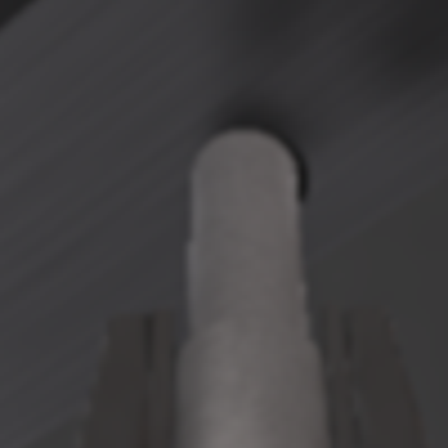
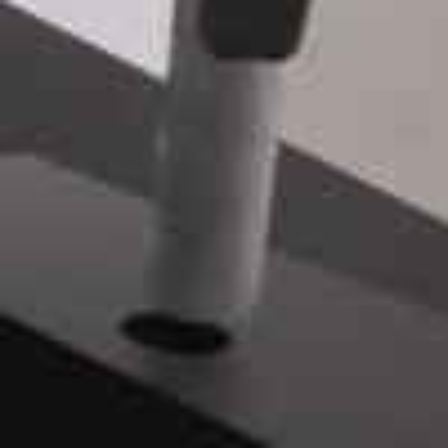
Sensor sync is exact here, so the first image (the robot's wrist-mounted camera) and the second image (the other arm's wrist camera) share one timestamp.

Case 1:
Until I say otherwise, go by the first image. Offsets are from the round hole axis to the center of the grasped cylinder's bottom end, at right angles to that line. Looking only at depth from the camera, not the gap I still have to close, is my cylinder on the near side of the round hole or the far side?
It's on the near side.

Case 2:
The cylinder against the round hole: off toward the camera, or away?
toward the camera

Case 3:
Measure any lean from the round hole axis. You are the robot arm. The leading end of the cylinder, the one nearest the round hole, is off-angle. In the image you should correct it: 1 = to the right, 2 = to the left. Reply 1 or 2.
1

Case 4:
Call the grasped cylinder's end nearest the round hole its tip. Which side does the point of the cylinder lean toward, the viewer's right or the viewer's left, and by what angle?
The viewer's left, 10°

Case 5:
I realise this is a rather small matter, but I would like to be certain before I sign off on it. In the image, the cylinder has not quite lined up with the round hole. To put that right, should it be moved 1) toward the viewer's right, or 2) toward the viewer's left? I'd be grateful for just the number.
1

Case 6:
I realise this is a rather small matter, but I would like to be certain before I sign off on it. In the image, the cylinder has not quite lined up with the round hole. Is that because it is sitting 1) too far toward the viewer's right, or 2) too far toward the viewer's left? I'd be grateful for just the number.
2
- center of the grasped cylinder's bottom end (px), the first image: (243, 176)
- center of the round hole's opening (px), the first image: (259, 178)
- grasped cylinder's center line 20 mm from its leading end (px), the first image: (246, 273)
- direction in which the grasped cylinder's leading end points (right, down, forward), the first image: [0.00, -0.60, 0.80]
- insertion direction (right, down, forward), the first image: [0.17, -0.56, 0.81]
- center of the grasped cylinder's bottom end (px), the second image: (200, 294)
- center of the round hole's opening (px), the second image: (175, 332)
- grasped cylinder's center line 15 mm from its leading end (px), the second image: (216, 163)
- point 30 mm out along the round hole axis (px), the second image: (213, 48)
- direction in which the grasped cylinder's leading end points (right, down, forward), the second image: [-0.05, 0.90, 0.44]
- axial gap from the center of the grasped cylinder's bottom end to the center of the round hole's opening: 4 mm
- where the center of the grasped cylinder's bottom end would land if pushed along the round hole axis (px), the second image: (195, 330)
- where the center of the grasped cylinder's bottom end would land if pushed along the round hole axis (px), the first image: (249, 160)
